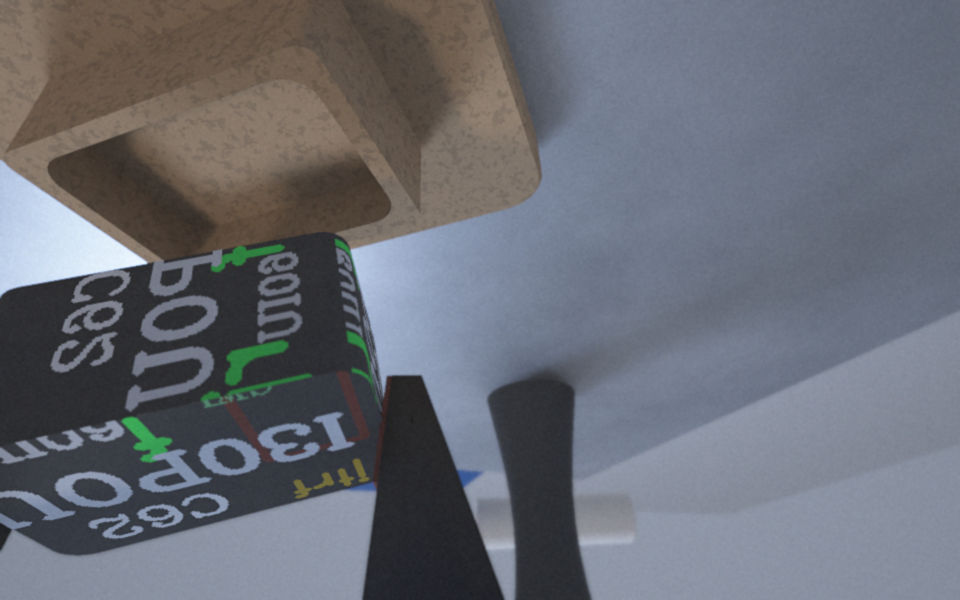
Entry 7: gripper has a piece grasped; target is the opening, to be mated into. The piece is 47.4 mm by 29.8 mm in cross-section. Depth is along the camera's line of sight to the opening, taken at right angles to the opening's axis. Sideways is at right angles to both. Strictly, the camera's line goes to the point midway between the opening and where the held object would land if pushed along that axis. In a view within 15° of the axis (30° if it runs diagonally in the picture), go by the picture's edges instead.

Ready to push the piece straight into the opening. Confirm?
Not yet. Tilt the piece's back end 6° left and 14° to the far side, pivoting on its leading end. Turn it 19° counterclockwise, as seen from its back end. Shift the piece 3 mm left and 5 mm to the near side. Then guide it straight in.
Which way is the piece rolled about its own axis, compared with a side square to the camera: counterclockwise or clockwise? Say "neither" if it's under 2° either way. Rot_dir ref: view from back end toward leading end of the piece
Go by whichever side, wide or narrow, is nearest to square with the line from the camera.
Counterclockwise
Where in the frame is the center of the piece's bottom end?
(214, 326)
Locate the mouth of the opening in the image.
(229, 192)
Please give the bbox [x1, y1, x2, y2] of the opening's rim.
[31, 69, 401, 274]
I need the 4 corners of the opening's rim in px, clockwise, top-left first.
(31, 166), (300, 69), (401, 215), (182, 274)
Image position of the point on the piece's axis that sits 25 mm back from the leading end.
(202, 470)
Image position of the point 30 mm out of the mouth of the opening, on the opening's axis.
(189, 345)
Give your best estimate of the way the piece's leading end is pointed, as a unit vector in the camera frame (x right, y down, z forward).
[-0.26, -0.71, 0.65]
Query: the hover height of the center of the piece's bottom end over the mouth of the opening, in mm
24 mm
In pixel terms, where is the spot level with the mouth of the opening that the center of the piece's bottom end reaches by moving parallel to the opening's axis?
(241, 214)
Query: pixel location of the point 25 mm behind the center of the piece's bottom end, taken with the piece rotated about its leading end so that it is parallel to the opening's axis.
(174, 487)
